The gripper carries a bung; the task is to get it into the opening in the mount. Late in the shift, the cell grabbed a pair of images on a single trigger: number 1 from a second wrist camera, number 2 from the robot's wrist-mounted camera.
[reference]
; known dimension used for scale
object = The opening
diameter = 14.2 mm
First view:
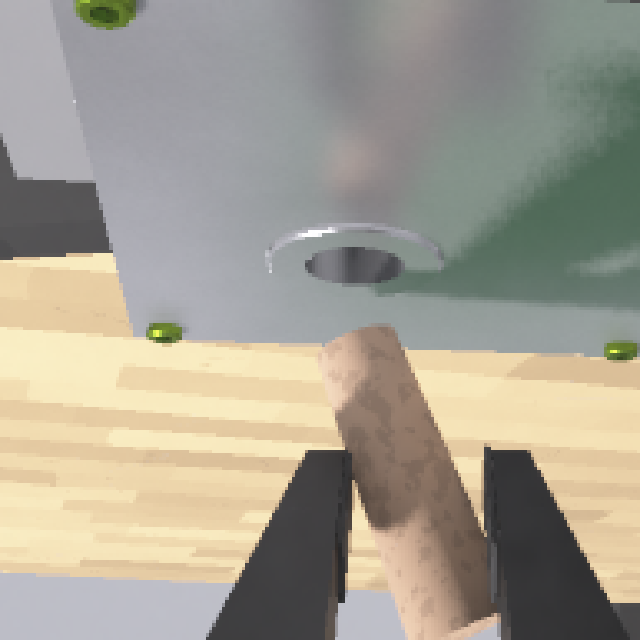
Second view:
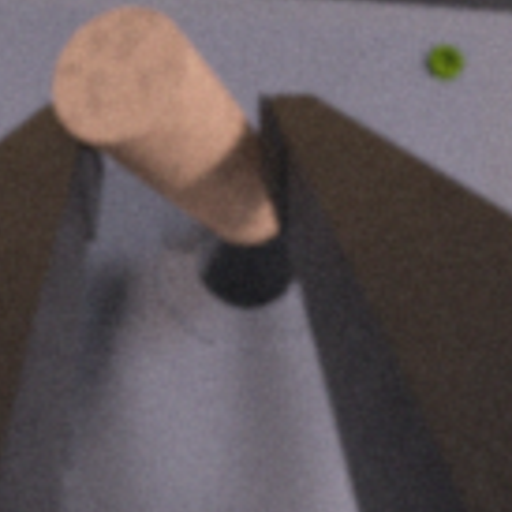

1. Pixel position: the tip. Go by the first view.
(355, 344)
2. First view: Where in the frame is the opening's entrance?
(354, 266)
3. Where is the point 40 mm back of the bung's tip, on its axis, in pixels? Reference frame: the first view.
(463, 630)
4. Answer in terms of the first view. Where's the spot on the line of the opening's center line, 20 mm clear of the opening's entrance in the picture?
(350, 406)
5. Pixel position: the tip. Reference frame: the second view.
(248, 199)
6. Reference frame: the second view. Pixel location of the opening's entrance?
(247, 259)
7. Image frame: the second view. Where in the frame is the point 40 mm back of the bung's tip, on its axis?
(120, 74)
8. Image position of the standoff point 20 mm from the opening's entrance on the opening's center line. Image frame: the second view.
(258, 212)
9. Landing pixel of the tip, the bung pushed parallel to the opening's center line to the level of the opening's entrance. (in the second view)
(244, 222)
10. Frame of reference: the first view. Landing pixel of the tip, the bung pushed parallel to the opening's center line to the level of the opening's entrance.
(357, 280)
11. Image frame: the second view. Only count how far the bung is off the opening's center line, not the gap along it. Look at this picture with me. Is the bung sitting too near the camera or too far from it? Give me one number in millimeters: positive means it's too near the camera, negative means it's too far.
-5 mm
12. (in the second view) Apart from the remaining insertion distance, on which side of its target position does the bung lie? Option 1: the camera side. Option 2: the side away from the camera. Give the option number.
2
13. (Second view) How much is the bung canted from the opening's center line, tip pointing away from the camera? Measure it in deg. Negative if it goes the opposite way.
6
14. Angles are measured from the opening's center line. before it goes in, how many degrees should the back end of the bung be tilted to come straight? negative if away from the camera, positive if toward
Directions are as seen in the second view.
-6°
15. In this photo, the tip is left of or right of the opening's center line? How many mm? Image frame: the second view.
left, 1 mm
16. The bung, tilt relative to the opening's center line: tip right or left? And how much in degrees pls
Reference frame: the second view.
right, 21°
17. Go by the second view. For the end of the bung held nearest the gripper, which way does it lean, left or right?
left
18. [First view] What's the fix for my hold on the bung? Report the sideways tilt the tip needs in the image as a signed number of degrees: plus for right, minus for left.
22°
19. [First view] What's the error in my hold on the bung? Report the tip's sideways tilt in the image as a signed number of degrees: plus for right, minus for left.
-22°
